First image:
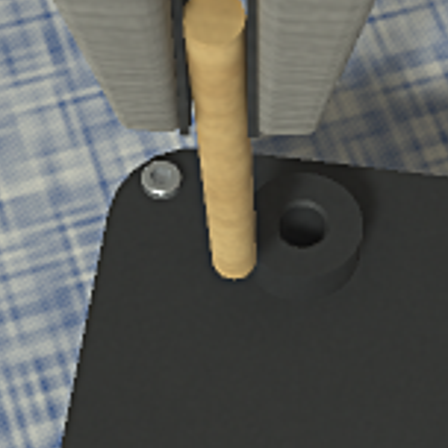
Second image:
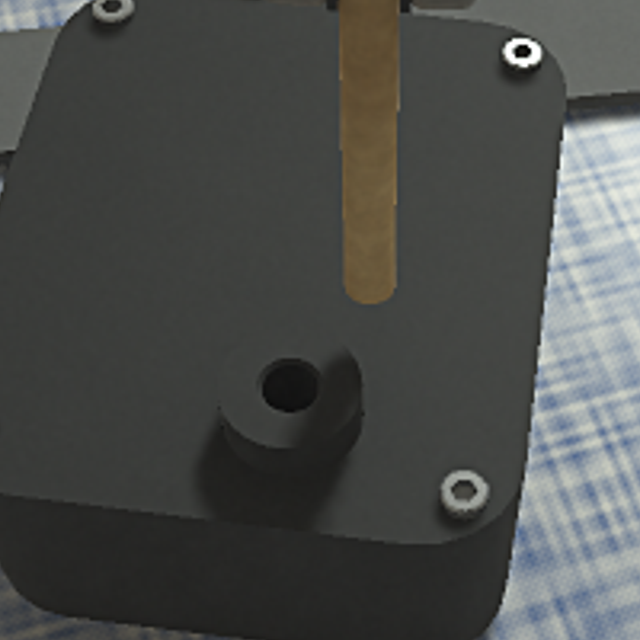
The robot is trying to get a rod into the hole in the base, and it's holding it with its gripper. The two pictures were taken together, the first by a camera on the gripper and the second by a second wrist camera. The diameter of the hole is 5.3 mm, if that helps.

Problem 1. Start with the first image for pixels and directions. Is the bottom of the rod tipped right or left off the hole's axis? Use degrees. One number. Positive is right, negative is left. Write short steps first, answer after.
Bottom at (234, 258)
30 mm back along its center line: (221, 107)
If it were straight, that would be at (226, 63)
The difference has a component of 3.9 px left
At about 12.21 px/mm, that's 3.9 / 12.21 = 0.3 mm
Its top leans asin(0.3 / 30) = 1° that way, so its bottom points right
=> 1

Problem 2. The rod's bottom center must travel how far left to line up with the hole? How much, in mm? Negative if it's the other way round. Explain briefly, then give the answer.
Bottom at (234, 258), hole at (302, 224)
Gap along the axis ≈ 5.2 mm
Pushed straight in, it lands at (235, 284)
Its miss has a component of 66.5 px left
Scale that way ≈ 9.17 px/mm
Offset = 66.5 / 9.17 = 7.3 mm
=> -7.3

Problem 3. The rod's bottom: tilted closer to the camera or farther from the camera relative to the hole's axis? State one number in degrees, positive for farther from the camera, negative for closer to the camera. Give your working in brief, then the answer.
If it were straight, the rod would be seen about 32° from end-on
It's seen about 24° from end-on
Its top leans 32 - 24 = 8° closer to the camera, so its bottom points farther from the camera
=> 8

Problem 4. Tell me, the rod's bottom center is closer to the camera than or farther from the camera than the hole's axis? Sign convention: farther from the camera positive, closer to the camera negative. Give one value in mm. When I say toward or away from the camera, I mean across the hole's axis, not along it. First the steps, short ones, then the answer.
The first image: bottom at (234, 258), hole at (302, 224)
The second image: bottom at (369, 286), hole at (289, 385)
Let g be the gap along the axis, d the offset away from the first image's camera, and s the offset to the right in the first image
s ≈ -7.3 mm
In the first image it looks -3.8 mm out along the axis: 0.55 g + 0.84 d + 0.04 s = -3.8
In the second image it looks 8.2 mm out along the axis: 0.55 g - 0.83 d + 0.12 s = 8.2
Solving: g = 5.1 mm, d = -7.5 mm
=> -7.5
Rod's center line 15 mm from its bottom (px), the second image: (369, 157)
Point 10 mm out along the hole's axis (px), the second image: (282, 322)
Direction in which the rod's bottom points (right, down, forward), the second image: [-0.04, 0.60, 0.80]
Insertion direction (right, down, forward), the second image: [-0.03, 0.49, 0.87]
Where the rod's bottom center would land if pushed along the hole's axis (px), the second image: (370, 319)
